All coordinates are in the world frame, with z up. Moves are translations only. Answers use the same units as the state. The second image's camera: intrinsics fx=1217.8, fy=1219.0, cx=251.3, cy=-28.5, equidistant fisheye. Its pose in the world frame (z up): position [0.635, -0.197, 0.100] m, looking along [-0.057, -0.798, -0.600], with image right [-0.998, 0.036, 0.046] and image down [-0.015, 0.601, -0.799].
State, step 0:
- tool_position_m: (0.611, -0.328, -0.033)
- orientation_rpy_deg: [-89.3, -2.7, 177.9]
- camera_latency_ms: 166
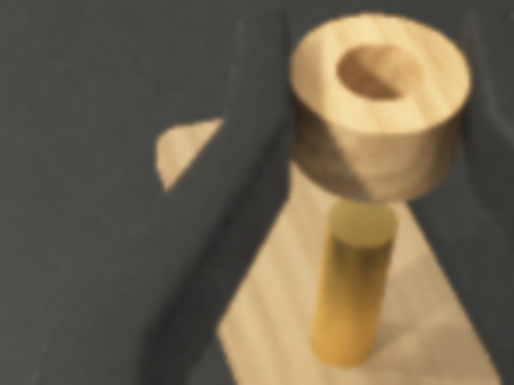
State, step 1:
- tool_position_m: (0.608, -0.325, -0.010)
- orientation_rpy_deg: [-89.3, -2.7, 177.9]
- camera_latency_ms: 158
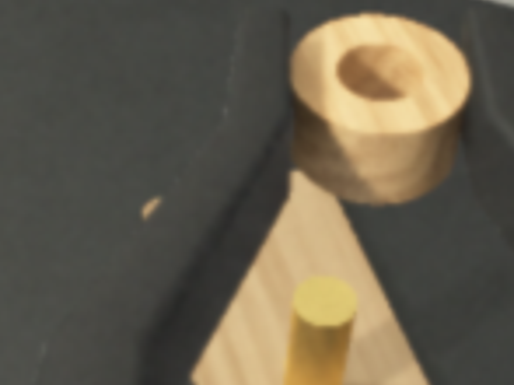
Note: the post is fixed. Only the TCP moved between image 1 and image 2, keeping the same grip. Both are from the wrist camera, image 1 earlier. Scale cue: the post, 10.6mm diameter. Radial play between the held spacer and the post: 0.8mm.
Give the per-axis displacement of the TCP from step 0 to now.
(-0.003, 0.003, 0.023)
